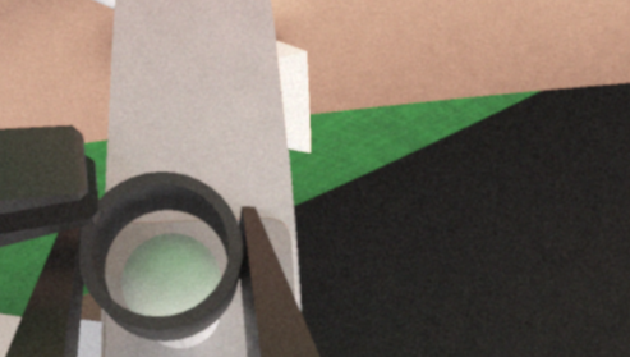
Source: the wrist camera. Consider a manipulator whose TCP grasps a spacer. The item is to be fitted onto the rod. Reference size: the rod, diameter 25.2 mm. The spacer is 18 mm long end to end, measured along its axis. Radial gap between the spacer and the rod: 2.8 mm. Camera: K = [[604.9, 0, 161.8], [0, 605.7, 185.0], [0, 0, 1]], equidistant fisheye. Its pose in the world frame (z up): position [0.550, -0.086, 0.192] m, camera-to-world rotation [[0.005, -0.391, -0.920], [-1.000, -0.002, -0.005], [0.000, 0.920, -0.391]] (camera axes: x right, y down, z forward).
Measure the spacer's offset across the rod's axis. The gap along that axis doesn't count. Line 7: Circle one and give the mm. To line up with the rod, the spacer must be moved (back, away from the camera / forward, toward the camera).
Forward, toward the camera, 2.7 mm

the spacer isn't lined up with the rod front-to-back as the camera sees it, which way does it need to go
forward, toward the camera

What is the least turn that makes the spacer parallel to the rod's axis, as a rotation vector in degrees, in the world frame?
[0, 0, 0]

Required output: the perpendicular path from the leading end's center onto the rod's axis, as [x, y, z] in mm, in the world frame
[0.1, -1.0, 2.5]

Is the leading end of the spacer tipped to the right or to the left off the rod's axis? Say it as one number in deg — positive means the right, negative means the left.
0

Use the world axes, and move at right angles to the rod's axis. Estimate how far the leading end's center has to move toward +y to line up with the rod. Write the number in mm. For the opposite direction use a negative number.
-1.0
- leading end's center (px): x=166, y=268
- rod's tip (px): x=170, y=280
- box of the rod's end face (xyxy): [121, 233, 220, 329]
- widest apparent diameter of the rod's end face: 99 px
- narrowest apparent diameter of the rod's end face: 95 px
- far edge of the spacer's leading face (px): x=144, y=203
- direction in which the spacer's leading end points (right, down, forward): [0.09, 0.39, 0.92]
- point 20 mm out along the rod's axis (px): x=163, y=258
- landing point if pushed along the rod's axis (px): x=166, y=271
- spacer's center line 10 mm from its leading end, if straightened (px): x=162, y=257
